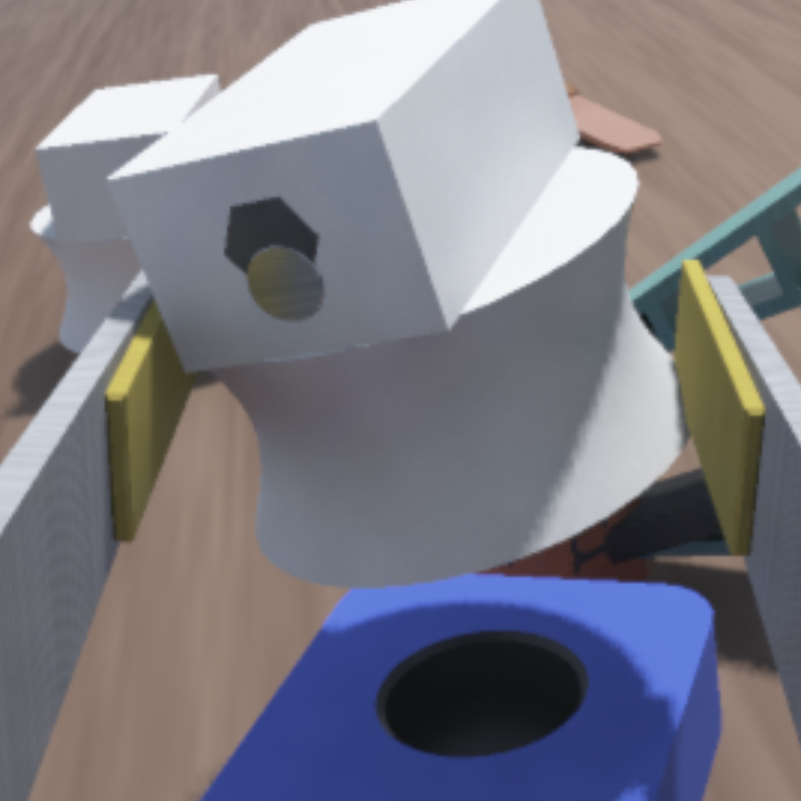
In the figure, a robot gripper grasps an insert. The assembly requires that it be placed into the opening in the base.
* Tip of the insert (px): (497, 521)
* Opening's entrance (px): (481, 689)
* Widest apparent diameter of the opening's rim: 198 px
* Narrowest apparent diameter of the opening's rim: 114 px
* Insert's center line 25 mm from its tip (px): (433, 337)
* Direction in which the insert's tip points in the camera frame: [0.30, 0.88, 0.36]
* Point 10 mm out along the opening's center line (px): (470, 621)
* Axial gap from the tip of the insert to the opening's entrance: 23.2 mm
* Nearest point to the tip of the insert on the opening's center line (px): (455, 526)
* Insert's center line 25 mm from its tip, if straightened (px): (469, 328)
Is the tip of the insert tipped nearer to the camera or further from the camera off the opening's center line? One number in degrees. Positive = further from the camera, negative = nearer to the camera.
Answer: 0
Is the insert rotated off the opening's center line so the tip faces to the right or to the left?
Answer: Right
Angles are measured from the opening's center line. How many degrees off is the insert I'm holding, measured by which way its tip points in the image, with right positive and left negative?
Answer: 10°
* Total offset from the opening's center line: 5.0 mm
